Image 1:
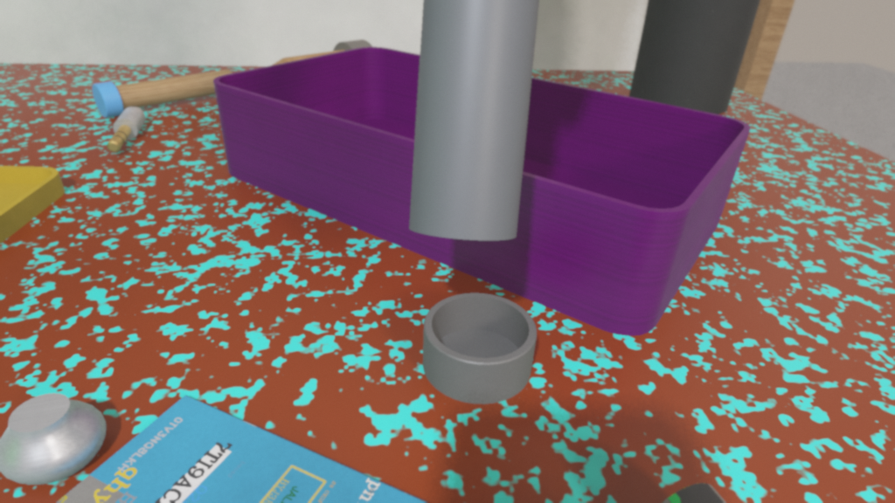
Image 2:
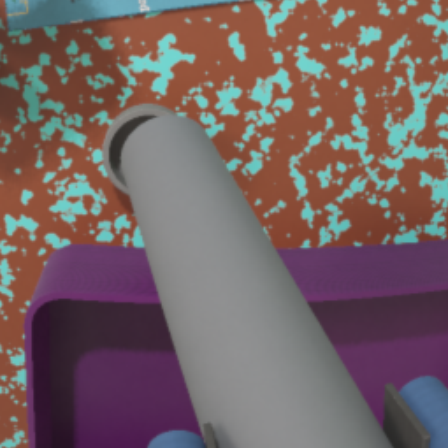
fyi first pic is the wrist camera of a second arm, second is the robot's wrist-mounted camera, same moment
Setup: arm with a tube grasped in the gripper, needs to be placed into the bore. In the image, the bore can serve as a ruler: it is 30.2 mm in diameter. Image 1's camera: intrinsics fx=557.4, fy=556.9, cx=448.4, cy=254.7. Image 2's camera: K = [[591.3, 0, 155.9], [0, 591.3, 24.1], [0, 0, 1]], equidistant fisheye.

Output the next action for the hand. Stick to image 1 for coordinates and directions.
Tilt the tube's back end 21.1 degrees toward the viewer, pivoting on its tip. Move the tube 7 mm to the right and 3 mm away from the viewer. Then slide it straight in.
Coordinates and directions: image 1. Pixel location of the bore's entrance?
(480, 324)
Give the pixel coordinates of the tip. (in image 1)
(462, 231)
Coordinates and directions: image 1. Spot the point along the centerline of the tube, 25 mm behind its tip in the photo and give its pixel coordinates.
(470, 138)
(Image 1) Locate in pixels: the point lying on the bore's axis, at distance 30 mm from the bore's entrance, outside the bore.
(488, 241)
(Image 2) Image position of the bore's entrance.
(149, 154)
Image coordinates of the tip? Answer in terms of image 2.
(166, 156)
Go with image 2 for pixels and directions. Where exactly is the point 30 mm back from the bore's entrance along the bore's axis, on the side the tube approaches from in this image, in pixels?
(151, 173)
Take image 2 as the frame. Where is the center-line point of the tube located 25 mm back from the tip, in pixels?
(185, 200)
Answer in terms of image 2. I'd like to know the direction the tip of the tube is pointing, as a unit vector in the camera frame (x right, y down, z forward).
[-0.20, -0.30, 0.93]
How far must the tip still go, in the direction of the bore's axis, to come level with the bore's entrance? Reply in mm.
34 mm
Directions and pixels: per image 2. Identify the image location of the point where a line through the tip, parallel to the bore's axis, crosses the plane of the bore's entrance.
(162, 138)
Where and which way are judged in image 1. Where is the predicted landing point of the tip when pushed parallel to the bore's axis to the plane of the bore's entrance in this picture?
(456, 329)
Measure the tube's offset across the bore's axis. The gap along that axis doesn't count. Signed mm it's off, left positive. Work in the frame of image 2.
-5 mm
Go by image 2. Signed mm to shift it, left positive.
5 mm
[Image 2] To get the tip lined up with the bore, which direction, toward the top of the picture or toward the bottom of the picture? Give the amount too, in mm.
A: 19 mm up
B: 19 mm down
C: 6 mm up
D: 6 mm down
D
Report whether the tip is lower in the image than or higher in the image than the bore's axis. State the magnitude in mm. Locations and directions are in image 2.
higher, 6 mm
